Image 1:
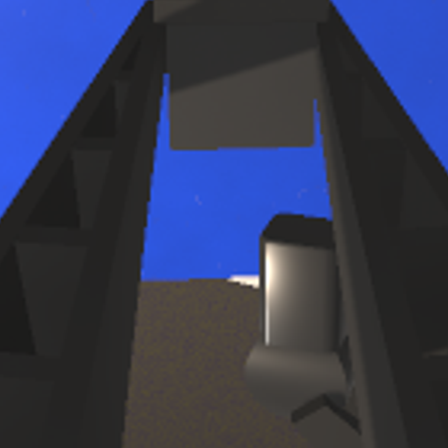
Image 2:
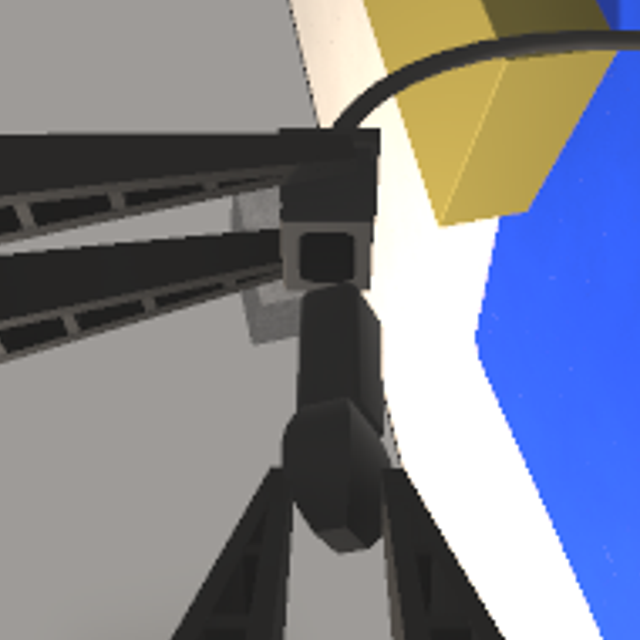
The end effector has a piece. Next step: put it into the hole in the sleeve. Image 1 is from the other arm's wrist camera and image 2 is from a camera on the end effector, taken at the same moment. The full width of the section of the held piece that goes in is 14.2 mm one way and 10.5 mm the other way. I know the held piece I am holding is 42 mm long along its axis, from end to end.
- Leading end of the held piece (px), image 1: [306, 230]
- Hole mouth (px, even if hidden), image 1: [239, 126]
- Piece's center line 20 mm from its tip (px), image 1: [304, 324]
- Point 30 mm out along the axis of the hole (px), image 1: [242, 286]
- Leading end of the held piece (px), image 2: [341, 310]
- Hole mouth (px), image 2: [327, 258]
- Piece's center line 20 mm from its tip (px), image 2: [341, 413]
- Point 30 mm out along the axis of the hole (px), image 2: [325, 391]
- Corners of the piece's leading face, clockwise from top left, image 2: [297, 294], [353, 279], [383, 325], [330, 338]
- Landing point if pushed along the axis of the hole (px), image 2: [341, 219]
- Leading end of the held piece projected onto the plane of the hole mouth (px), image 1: [307, 118]
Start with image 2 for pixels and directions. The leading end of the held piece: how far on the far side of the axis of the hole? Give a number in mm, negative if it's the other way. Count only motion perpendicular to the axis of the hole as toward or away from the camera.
-11
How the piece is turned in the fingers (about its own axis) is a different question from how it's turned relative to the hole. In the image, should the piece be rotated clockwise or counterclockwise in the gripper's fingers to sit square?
clockwise
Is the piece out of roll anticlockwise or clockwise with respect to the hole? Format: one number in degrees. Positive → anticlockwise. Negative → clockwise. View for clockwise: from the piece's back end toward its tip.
23
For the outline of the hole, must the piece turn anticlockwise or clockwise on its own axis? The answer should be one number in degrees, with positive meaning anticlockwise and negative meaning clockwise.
-23
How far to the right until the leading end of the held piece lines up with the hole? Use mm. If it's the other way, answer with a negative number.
-3
